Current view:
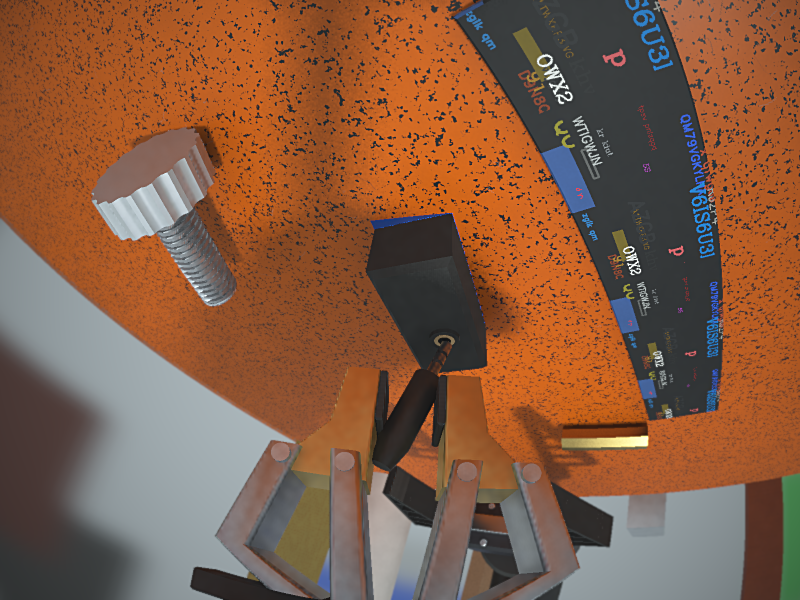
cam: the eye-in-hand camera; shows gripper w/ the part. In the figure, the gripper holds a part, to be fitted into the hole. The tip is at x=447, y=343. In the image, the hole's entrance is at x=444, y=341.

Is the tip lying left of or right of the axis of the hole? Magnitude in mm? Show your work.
Tip at x=447, y=343, hole at x=444, y=341
Gap along the axis ≈ 1.5 mm
Pushed straight in, it lands at x=447, y=339
Its miss has a component of 3.1 px right
Scale that way ≈ 3.24 px/mm
Offset = 3.1 / 3.24 = 1.0 mm
Answer: right, 1.0 mm
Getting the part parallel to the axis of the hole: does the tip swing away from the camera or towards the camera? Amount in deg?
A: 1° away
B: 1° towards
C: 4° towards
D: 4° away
C
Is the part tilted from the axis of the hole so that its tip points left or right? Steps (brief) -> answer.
Tip at x=447, y=343
30 mm back along its center line: x=403, y=424
If it were straight, that would be at x=444, y=436
The difference has a component of 41.1 px left
At about 3.76 px/mm, that's 41.1 / 3.76 = 10.9 mm
Its rear end leans asin(10.9 / 30) = 21° that way, so its tip points right
Answer: right
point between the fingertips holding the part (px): x=412, y=387
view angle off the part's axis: 55°
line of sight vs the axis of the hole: 56°
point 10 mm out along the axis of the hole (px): x=443, y=368
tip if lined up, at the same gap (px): x=444, y=344
